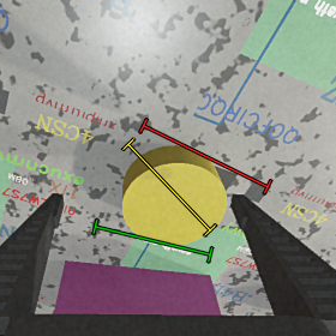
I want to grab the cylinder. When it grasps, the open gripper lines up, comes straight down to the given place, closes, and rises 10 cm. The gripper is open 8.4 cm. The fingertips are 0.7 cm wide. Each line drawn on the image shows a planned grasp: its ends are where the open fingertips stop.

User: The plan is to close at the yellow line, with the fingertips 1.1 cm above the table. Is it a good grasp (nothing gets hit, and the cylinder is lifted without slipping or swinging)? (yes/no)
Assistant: yes
